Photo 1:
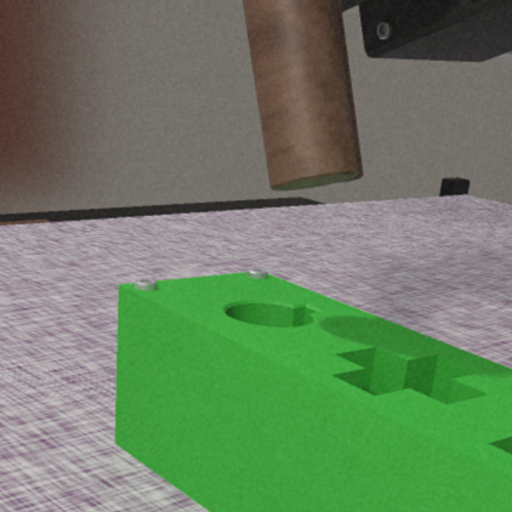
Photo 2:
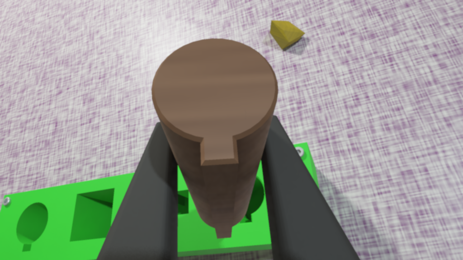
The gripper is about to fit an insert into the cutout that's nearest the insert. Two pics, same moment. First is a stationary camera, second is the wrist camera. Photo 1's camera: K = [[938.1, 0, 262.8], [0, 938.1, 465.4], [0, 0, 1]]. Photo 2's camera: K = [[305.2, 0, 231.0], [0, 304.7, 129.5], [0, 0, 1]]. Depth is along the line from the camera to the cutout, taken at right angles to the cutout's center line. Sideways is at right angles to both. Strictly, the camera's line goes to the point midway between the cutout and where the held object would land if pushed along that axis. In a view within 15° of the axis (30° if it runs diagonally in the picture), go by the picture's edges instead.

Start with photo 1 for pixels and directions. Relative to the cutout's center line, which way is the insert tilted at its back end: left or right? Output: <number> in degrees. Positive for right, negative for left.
-15

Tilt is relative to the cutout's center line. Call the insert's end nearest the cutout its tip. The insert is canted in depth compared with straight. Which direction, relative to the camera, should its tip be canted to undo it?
Away from the camera

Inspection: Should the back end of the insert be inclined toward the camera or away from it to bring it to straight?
The back end should be inclined 14° toward the camera.

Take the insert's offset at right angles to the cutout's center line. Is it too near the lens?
No

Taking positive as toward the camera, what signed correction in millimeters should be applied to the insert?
+6.7 mm
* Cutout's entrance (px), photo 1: (269, 313)
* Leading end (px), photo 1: (314, 183)
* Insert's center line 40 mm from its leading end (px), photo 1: (291, 19)
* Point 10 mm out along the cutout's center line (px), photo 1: (273, 276)
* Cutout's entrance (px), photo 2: (243, 193)
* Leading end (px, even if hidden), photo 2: (222, 202)
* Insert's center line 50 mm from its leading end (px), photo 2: (219, 163)
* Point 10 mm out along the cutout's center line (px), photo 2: (237, 190)
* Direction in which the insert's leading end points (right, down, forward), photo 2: [-0.01, 0.45, 0.89]
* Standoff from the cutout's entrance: 33.5 mm
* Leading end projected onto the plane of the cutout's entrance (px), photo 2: (244, 213)
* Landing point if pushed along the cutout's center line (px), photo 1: (300, 309)
